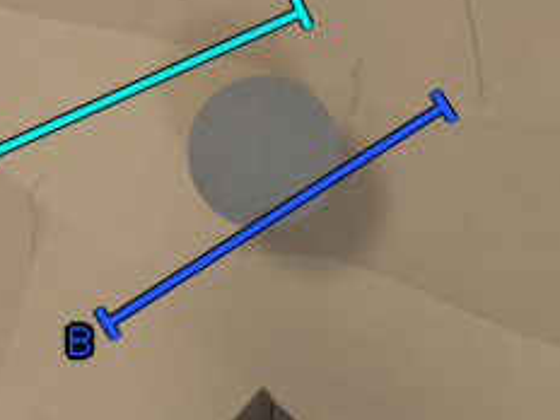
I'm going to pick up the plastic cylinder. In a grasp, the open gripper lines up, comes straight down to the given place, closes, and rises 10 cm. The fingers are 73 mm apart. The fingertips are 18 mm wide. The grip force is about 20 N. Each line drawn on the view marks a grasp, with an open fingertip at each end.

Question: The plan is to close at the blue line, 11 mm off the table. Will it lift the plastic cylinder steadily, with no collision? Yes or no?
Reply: Yes
